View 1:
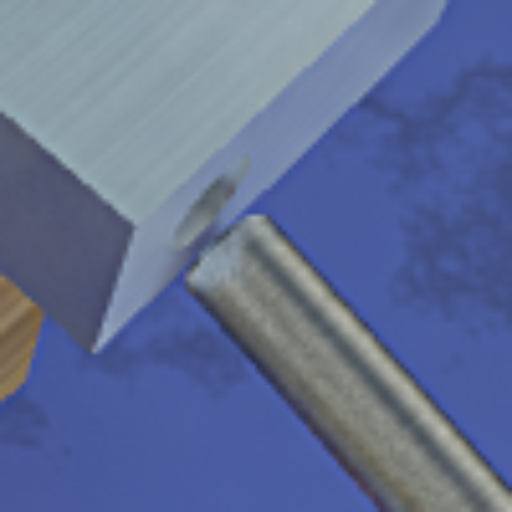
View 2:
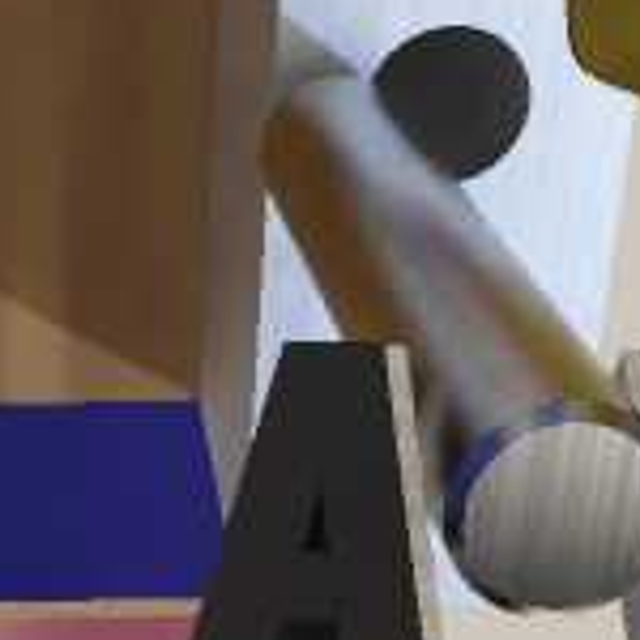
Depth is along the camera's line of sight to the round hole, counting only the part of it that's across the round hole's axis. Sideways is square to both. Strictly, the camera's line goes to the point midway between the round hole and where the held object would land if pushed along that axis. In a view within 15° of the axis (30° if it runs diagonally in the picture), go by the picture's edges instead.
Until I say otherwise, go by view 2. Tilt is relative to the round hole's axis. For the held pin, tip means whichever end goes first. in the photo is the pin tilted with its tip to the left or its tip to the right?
left

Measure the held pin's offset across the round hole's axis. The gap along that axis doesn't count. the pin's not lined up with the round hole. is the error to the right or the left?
to the left

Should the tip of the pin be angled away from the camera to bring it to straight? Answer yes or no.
no

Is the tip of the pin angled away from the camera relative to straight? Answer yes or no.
yes

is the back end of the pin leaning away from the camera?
no
